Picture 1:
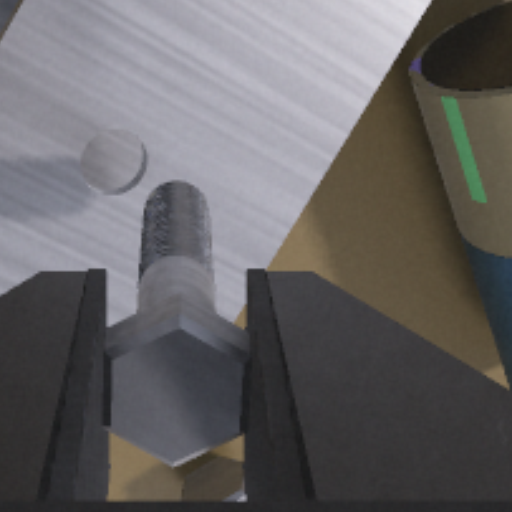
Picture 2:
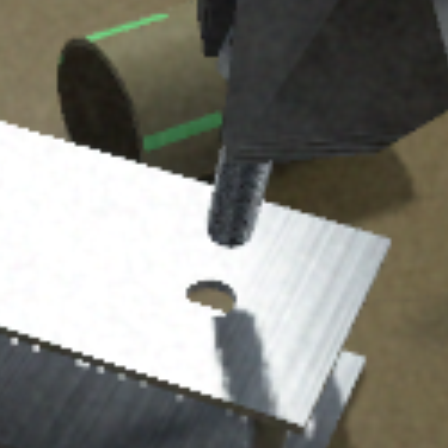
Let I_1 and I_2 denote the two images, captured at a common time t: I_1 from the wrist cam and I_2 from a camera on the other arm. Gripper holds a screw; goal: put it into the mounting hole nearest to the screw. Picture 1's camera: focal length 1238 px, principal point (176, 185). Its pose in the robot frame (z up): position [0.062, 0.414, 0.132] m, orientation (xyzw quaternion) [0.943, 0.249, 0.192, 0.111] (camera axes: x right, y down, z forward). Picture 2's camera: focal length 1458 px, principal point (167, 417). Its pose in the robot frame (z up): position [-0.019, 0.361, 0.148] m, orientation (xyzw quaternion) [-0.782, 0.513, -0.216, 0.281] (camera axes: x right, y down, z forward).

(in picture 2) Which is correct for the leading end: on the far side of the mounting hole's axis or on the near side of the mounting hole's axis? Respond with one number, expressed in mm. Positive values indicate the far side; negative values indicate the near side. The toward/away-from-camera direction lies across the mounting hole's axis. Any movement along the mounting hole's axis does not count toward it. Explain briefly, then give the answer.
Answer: Picture 2: leading end at (229, 228), mounting hole at (210, 297)
Picture 1: leading end at (176, 210), mounting hole at (114, 162)
Let g be the gap along the axis, d the offset away from picture 2's camera, and s the offset to the right in picture 2
s ≈ 1.4 mm
In picture 2 it looks 8.6 mm out along the axis: 0.72 g + 0.69 d = 8.6
In picture 1 it looks 1.3 mm across the axis (right is positive): 0.58 d - 0.81 s = 1.3
Solving: g = 7.9 mm, d = 4.2 mm
Answer: 4.2
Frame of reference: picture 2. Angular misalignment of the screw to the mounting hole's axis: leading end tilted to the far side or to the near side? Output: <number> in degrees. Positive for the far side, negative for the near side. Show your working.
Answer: Leading end at (229, 228)
10 mm back along its center line: (240, 183)
If it were straight, that would be at (236, 163)
The difference has a component of 16.4 px to the near side
At about 5.46 px/mm, that's 16.4 / 5.46 = 3.0 mm
Its tail end leans asin(3.0 / 10) = 17° that way, so its leading end points to the far side
Answer: 17
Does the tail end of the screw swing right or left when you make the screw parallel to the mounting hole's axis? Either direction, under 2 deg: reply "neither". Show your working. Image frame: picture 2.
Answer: Leading end at (229, 228)
10 mm back along its center line: (240, 183)
If it were straight, that would be at (236, 163)
The difference has a component of 5.9 px right
At about 8.67 px/mm, that's 5.9 / 8.67 = 0.7 mm
Its tail end leans asin(0.7 / 10) = 4° that way, so its leading end points left
Answer: Left
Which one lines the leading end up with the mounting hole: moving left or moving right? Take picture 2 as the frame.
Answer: Left
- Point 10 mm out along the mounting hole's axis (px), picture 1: (144, 195)
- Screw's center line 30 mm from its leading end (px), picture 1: (176, 355)
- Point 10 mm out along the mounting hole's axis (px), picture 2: (216, 236)
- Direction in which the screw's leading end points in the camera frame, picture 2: [-0.09, 0.40, 0.91]
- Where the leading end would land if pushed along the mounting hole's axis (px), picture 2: (224, 276)
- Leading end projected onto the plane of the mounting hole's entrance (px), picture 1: (151, 183)
